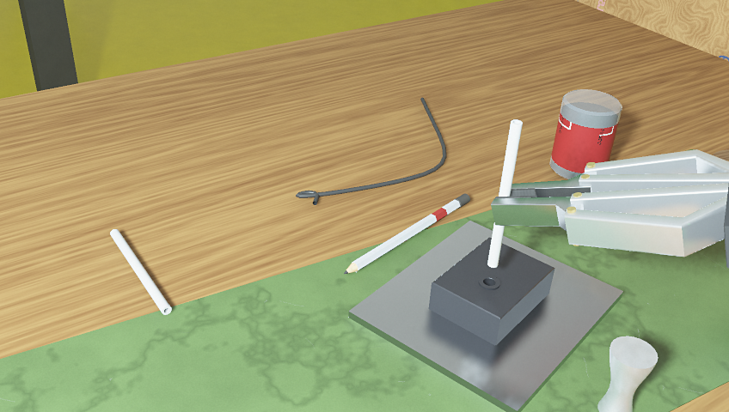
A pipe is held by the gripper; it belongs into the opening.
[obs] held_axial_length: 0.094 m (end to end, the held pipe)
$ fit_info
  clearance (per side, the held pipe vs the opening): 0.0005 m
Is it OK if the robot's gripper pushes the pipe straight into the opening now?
Yes. It's lined up and straight, so push it straight in.
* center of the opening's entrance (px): (489, 281)
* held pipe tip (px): (492, 264)
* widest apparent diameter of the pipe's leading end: 11 px
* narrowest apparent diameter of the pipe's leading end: 6 px
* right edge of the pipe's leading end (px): (497, 265)
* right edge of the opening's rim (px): (495, 282)
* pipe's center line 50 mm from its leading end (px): (504, 192)
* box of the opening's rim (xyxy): [483, 277, 495, 285]
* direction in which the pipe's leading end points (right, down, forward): [-0.04, 0.83, 0.55]
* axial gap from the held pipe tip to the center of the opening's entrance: 13 mm
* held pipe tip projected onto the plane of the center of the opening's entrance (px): (489, 281)
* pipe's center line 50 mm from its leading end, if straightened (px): (504, 192)
